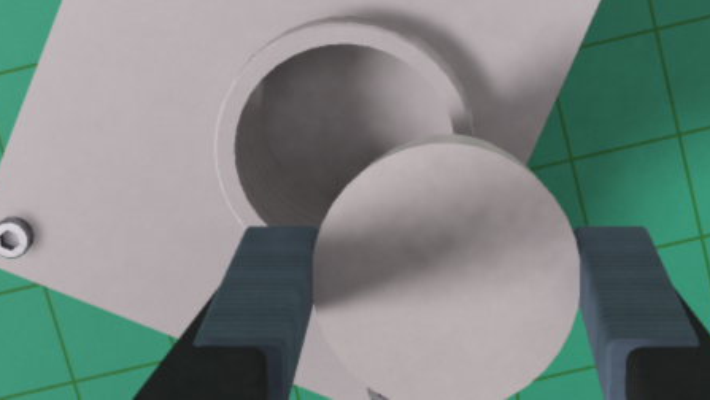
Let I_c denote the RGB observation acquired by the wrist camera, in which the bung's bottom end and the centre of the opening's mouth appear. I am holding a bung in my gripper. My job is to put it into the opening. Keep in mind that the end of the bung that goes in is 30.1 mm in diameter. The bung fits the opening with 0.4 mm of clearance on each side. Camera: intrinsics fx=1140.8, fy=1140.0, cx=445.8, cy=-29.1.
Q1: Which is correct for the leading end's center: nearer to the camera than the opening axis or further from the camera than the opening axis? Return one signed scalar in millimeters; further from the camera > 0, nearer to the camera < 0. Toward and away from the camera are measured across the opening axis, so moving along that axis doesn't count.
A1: 9

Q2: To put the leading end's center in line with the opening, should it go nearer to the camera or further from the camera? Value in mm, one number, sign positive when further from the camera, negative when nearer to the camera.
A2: -9

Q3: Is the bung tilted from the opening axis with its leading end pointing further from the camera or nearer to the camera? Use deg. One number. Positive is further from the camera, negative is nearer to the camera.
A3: 7

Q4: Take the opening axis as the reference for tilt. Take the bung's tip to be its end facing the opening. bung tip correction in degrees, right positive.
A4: -2
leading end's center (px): (448, 231)
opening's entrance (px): (344, 152)
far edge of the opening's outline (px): (332, 256)
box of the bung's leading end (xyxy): [351, 134, 546, 328]
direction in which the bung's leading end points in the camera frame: [0.01, -0.01, 1.00]
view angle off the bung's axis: 13°
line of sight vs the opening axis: 18°
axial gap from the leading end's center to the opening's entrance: 3 mm
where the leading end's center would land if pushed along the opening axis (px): (448, 224)
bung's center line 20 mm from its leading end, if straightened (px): (448, 292)
